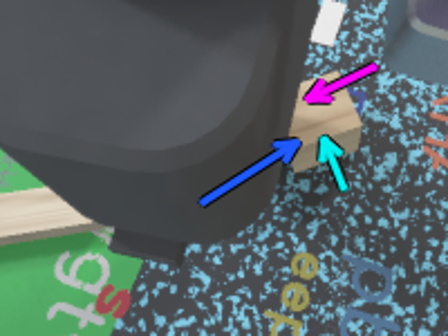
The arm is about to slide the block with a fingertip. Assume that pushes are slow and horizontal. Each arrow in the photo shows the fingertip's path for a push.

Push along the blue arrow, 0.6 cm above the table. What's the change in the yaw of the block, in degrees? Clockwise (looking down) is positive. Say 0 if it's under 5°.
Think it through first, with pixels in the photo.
The push goes from (202, 202) to (296, 142).
In the photo, it goes mostly right.
The center of mass is at (316, 122). Projected to the push's height, it's at (316, 130).
The push's line passes through the center of mass.
Pushing right, through the center of mass, slides it with almost no turn.
Answer: 0
